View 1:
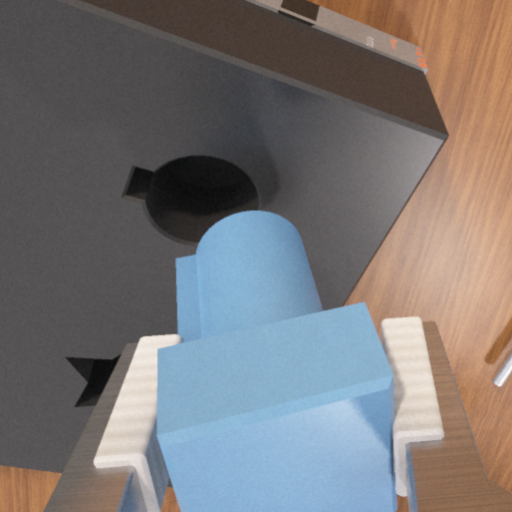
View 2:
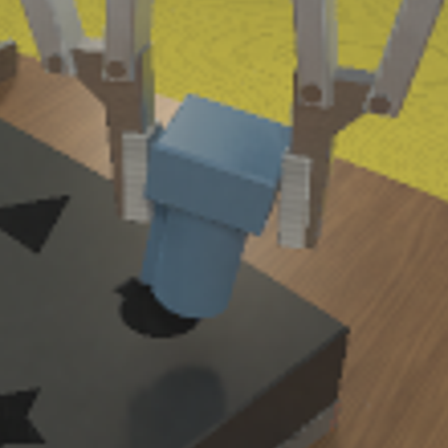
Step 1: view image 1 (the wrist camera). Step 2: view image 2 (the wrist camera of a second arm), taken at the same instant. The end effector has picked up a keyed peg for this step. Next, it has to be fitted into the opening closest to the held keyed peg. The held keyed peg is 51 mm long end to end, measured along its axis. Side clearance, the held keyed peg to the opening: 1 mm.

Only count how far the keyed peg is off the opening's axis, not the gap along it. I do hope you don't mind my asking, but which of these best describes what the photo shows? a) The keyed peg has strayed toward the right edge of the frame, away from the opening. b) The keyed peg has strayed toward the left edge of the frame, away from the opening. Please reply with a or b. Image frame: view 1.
a
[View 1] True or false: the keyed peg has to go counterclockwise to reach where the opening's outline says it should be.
False.
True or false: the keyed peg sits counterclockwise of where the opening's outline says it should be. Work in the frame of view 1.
True.
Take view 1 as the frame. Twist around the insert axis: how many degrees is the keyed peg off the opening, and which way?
27°, counterclockwise
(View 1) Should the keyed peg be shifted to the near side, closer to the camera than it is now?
Yes
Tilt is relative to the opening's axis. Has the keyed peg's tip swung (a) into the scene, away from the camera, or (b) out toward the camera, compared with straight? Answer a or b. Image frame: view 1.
a
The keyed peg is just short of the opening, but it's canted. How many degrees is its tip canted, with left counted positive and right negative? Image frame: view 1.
+8°
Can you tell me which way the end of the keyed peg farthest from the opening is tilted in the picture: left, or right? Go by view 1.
Right
